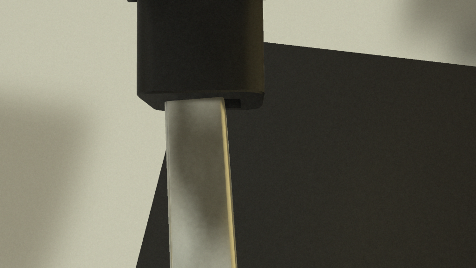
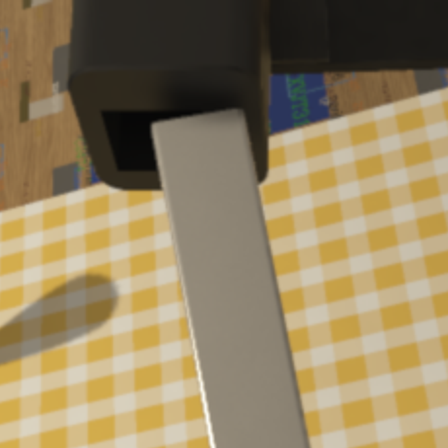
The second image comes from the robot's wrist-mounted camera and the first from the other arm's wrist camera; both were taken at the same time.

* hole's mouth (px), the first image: x=211, y=104
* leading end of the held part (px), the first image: x=197, y=109
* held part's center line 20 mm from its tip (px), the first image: x=201, y=183
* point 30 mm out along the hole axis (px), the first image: x=212, y=212
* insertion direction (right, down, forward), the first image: [-0.01, -1.00, 0.10]
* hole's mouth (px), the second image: x=157, y=142
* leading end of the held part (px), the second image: x=201, y=142
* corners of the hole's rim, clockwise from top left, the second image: x=99, y=110, x=201, y=109, x=211, y=171, x=117, y=171
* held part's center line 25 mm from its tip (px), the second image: x=227, y=280
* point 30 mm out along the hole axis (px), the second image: x=151, y=302
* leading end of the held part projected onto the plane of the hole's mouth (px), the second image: x=201, y=129
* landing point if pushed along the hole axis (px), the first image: x=196, y=99
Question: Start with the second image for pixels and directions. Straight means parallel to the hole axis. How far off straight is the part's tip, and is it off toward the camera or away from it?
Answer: 2°, toward the camera
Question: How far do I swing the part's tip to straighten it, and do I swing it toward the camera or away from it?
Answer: 2°, away from the camera
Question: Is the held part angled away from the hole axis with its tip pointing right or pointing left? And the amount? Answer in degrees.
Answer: 11° left
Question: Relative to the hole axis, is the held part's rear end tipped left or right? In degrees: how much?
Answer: 11° right
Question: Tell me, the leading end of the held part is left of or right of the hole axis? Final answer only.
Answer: right
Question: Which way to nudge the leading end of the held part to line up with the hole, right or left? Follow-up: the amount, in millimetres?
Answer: 7.2 mm left
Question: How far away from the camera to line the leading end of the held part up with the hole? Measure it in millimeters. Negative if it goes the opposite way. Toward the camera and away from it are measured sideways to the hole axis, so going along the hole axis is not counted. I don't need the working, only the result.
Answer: 4.3
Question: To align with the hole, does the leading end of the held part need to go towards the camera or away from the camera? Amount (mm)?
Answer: 4.3 mm away
